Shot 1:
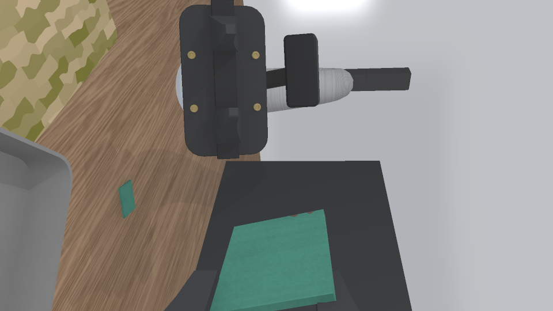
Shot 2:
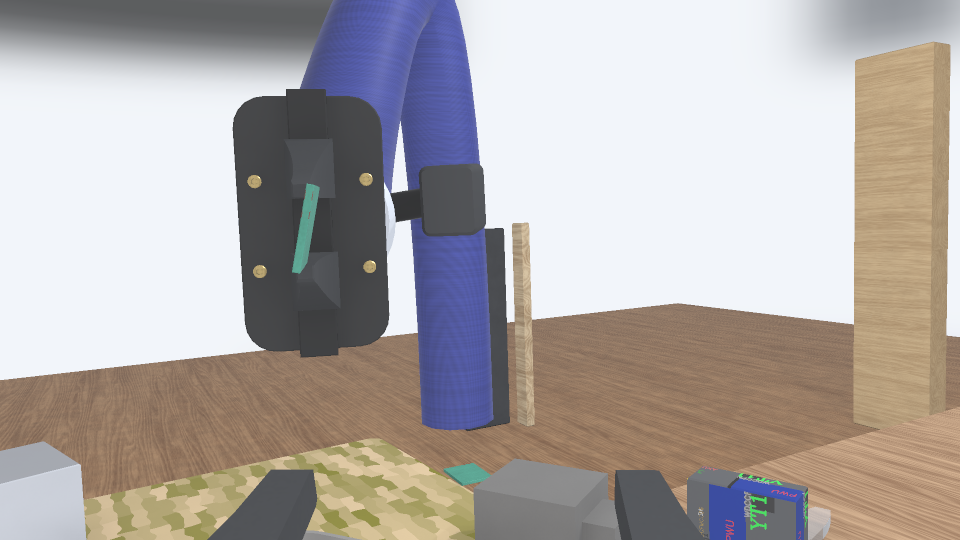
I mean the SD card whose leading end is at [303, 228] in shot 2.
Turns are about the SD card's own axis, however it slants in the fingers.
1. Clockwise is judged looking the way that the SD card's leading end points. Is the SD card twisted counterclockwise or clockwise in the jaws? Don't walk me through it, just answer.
counterclockwise
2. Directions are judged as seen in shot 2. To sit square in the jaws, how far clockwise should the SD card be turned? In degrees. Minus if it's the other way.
-12
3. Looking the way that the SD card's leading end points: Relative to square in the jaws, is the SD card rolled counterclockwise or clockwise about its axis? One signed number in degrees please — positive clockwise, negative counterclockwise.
-12
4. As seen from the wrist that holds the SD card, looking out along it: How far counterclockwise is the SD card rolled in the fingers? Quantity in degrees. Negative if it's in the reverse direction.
+12
